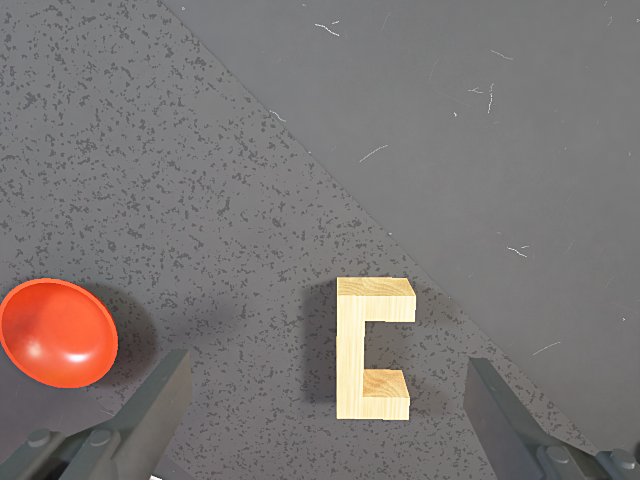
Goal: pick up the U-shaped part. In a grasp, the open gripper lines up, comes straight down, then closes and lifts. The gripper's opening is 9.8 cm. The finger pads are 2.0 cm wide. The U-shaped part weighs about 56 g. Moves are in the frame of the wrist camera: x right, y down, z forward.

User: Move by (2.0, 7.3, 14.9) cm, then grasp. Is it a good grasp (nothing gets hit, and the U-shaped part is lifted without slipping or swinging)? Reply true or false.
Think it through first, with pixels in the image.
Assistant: Open fingertips: (283, 405) and (417, 409)
Their height above the table: 2.1 cm
Way in: clear.
The fingers overlap it by 1.2 cm from their tips.
Width at the pads: 5.0 cm
Once gripped, the pads press on it head-on.
Weight: about 56 g
Center of mass: (363, 347), 4.4 cm horizontally from the middle of where it's gripped
The pads can hold that.
Answer: true

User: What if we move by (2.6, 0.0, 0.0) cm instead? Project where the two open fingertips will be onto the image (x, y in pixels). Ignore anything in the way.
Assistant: (262, 374) and (538, 382)

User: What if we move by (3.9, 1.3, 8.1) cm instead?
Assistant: (306, 349) and (482, 354)

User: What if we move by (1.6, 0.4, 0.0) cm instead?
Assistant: (236, 384) and (512, 392)
